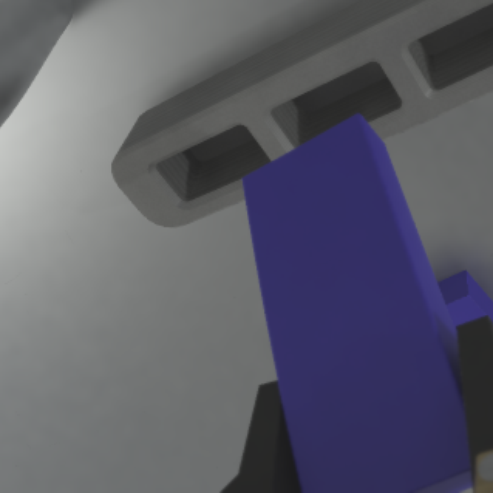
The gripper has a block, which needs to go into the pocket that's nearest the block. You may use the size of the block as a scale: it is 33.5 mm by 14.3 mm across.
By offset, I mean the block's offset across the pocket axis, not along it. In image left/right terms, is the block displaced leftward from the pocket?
Yes
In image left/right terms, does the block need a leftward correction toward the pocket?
No
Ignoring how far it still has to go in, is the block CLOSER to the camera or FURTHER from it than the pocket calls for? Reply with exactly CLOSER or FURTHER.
CLOSER
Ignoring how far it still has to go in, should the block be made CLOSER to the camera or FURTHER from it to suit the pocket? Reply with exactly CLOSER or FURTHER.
FURTHER
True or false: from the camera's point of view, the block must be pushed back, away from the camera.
True
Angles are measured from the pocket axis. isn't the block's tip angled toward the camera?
yes
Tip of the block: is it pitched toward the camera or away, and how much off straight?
Toward, 9°
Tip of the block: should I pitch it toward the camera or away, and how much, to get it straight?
Away, 9°
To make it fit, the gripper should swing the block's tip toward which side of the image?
Right
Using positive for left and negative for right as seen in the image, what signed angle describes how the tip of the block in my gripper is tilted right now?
18°
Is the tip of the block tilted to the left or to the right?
The tip is tilted to the left.
